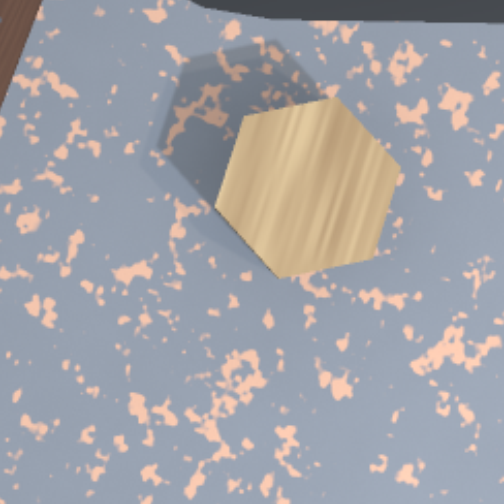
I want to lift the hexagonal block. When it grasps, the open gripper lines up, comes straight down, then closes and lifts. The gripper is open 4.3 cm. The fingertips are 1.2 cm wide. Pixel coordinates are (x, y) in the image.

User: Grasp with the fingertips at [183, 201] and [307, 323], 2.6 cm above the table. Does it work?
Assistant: No.
